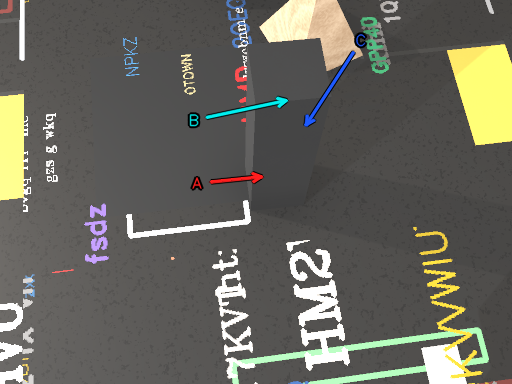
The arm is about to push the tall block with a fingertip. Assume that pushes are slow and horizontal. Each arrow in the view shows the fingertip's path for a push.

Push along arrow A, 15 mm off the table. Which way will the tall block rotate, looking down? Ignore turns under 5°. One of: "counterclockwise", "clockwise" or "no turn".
no turn
